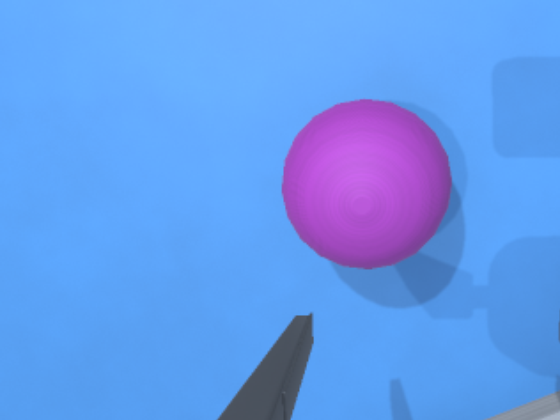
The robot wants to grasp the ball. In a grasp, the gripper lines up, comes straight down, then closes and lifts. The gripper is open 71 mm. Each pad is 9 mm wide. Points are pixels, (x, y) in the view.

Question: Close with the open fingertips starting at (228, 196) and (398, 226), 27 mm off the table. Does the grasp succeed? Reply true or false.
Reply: false
